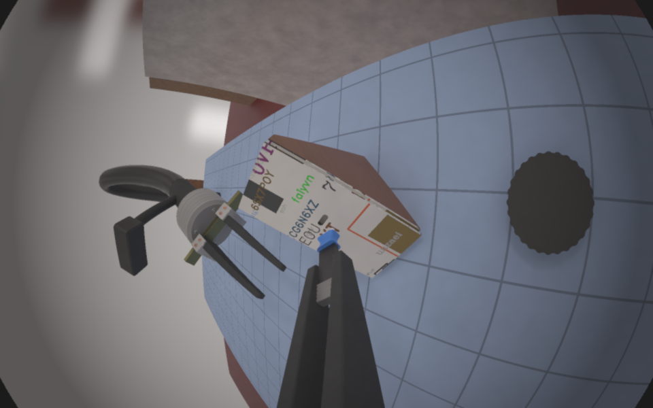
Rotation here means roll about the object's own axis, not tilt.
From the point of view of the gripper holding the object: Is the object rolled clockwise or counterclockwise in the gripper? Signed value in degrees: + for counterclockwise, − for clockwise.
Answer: 0
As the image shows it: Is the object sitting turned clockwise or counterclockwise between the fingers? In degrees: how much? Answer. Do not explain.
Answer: 0°
